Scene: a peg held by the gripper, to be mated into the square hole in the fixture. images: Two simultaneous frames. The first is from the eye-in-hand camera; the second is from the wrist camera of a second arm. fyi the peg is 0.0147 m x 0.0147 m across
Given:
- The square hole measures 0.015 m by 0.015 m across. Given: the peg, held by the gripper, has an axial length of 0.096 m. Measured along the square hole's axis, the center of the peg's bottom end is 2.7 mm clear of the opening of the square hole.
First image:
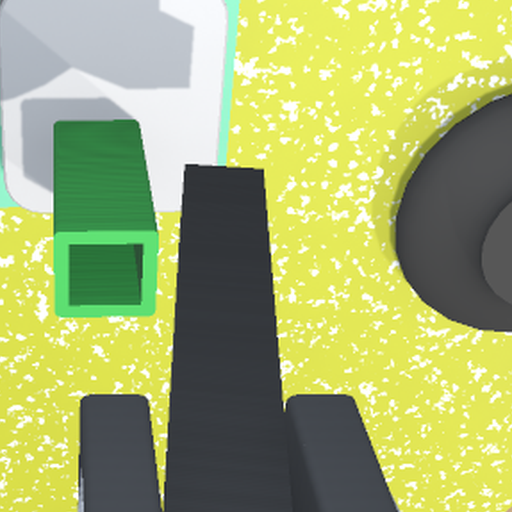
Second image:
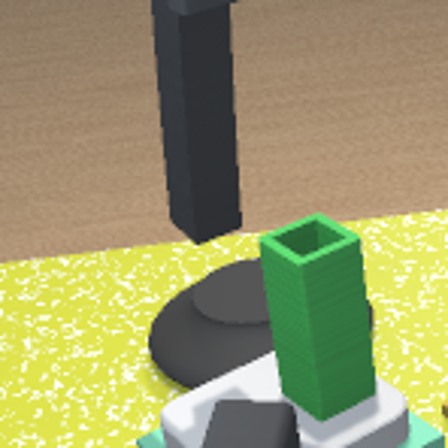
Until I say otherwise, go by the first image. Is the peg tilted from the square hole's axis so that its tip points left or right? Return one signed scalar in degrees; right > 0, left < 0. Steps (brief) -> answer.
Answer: Tip at (220, 197)
50 mm back along its center line: (221, 360)
If it were straight, that would be at (268, 362)
The difference has a component of 45.5 px left
At about 6.73 px/mm, that's 45.5 / 6.73 = 6.8 mm
Its back end leans asin(6.8 / 50) = 8° that way, so its tip points right
Answer: +8
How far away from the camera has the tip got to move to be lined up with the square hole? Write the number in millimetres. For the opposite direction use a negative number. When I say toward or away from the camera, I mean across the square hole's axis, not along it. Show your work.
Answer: The first image: tip at (220, 197), square hole at (105, 275)
The second image: tip at (206, 227), square hole at (308, 237)
Let g be the gap along the axis, d the offset away from the first image's camera, and s the offset to the right in the first image
s ≈ 25.0 mm
In the first image it looks -13.2 mm out along the axis: 0.56 g + 0.82 d - 0.09 s = -13.2
In the second image it looks 6.3 mm out along the axis: 0.88 g + 0.32 d + 0.35 s = 6.3
Solving: g = 2.8 mm, d = -15.2 mm
Answer: +15.2
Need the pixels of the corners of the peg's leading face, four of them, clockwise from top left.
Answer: (189, 166), (257, 170), (250, 227), (185, 223)
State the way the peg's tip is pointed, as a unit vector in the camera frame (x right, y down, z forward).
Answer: [0.14, -0.51, 0.85]
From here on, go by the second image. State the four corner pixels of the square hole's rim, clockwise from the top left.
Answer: (271, 238), (315, 219), (347, 237), (301, 257)
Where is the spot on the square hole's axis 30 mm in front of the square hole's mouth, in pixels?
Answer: (297, 137)
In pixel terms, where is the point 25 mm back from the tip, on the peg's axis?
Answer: (199, 149)
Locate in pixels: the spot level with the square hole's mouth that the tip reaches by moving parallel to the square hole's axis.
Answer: (207, 235)
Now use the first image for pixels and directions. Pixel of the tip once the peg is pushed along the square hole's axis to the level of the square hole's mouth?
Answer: (218, 190)
